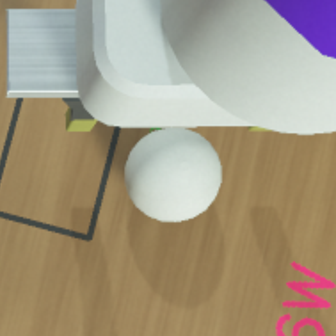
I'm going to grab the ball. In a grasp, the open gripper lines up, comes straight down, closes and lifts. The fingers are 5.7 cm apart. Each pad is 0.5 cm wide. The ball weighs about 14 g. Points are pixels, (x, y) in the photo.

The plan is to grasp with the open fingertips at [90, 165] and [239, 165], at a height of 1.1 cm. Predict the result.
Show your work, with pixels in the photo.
Way in: clear.
The fingers overlap it by 2.4 cm from their tips.
Width at the pads: 3.4 cm
Once gripped, the pads press on it about 10° from head-on.
Weight: about 14 g
Center of mass: [172, 174], 0.5 cm horizontally from the middle of where it's gripped
The pads can hold that.
Answer: It's held firmly, and lifts cleanly.
